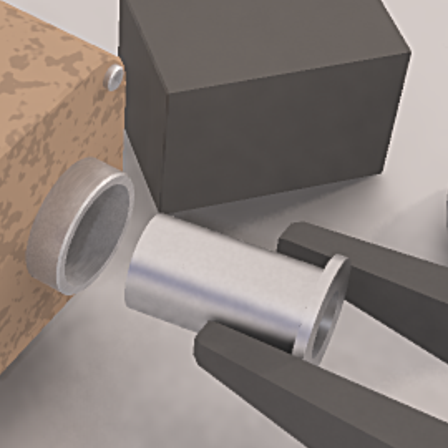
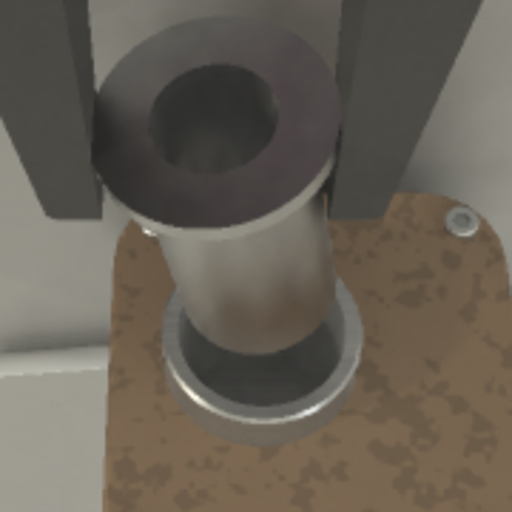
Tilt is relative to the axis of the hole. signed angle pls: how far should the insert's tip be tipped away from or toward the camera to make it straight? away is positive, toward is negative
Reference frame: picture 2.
-2°
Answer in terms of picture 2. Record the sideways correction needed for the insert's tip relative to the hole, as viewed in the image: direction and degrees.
Left, 9°
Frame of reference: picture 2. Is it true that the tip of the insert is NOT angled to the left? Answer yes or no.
yes
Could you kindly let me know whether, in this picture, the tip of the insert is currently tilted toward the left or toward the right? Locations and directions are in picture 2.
The tip is tilted toward the right.
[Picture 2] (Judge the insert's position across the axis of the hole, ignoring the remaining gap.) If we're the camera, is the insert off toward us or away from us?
away from us
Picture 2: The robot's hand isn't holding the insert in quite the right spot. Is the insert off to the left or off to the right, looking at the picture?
It's off to the left.
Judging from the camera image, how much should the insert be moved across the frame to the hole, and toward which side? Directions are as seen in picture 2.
0.7 mm toward the right
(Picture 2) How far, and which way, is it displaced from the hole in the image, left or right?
0.7 mm left
